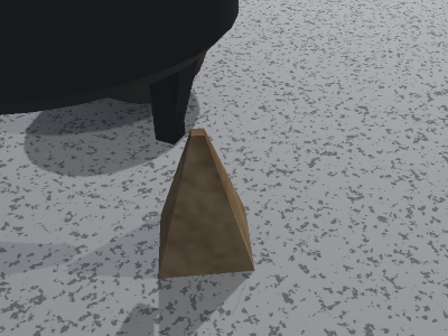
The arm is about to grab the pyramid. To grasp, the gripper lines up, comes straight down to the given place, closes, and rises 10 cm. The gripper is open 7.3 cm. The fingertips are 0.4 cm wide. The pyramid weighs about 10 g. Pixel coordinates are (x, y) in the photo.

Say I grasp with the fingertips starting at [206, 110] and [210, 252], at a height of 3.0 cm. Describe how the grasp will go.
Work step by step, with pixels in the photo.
Way in: clear.
The fingers overlap it by 1.4 cm from their tips.
Width at the pads: 1.1 cm
Once gripped, the pads press on it about 15° from head-on.
Weight: about 10 g
Center of mass: [203, 213], 0.3 cm horizontally from the middle of where it's gripped
The pads can hold that.
Answer: It's held firmly, and lifts cleanly.
